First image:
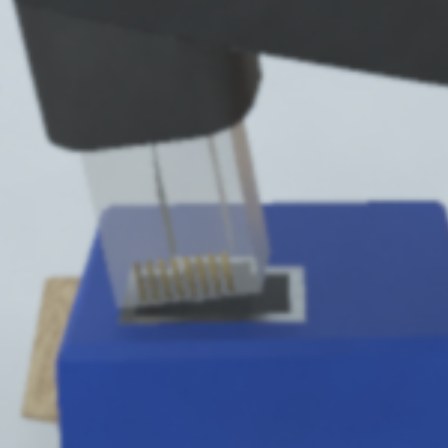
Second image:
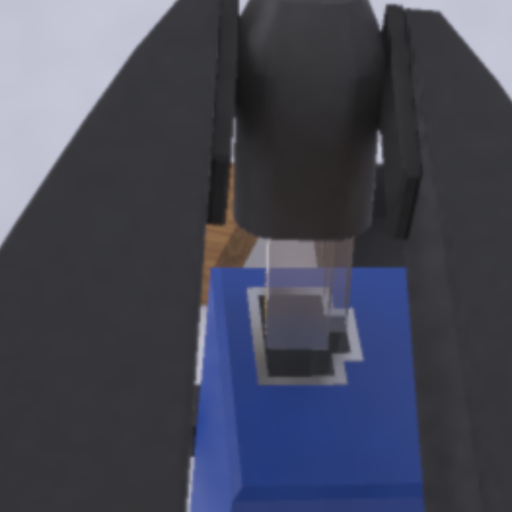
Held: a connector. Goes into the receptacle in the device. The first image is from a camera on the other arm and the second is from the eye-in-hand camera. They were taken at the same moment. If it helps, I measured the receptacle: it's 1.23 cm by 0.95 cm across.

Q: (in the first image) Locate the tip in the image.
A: (195, 281)
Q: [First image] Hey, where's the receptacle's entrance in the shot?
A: (214, 294)
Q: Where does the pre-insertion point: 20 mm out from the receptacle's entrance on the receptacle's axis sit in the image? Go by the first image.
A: (208, 58)
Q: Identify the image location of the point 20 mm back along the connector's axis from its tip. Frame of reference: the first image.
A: (145, 50)
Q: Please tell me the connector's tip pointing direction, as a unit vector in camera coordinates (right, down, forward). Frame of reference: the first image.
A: [0.16, 0.93, 0.32]
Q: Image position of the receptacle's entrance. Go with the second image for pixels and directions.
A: (295, 334)
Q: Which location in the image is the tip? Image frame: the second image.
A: (295, 317)
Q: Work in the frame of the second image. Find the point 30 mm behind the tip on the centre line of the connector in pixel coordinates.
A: (307, 70)
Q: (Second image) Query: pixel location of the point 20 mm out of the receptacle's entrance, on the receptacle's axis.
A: (316, 196)
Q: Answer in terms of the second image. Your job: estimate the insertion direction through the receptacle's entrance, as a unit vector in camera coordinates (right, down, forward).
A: [-0.10, 0.74, 0.67]
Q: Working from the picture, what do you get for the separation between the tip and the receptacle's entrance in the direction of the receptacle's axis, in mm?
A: 1.2 mm
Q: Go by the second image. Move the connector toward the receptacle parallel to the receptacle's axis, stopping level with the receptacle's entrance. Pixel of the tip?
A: (294, 325)
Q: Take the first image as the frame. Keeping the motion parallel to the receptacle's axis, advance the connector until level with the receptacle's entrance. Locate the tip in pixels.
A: (196, 294)
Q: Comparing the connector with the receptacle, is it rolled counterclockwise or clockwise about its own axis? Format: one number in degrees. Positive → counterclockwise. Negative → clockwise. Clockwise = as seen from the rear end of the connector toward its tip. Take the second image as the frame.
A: -6.1
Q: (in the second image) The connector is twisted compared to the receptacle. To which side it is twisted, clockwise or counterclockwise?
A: Clockwise
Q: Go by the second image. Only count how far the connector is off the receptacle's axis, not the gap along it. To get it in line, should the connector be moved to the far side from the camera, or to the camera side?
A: To the camera side, 1.5 mm.
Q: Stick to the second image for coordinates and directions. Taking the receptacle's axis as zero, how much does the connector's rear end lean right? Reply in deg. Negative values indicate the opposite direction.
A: -4.6
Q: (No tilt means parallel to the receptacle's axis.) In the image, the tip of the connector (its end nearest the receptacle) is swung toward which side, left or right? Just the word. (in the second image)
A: right
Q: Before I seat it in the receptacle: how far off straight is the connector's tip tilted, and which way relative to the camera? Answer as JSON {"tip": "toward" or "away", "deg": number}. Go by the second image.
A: {"tip": "toward", "deg": 8.4}
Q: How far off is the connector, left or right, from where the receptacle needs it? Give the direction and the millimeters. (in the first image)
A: 1.5 mm left
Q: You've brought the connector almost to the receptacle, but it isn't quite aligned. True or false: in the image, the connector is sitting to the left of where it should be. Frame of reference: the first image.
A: True
